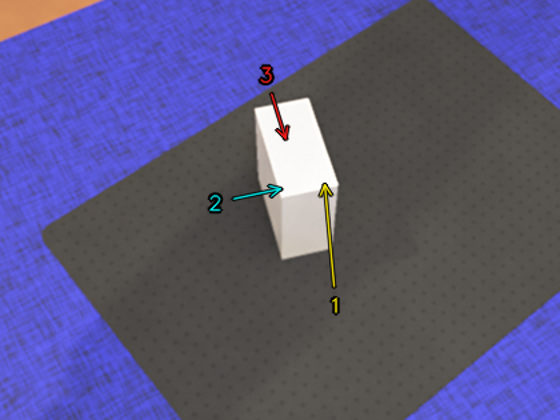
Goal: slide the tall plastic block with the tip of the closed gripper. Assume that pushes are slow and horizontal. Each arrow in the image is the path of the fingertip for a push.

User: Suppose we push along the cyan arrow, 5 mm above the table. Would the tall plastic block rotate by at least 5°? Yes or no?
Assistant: Yes
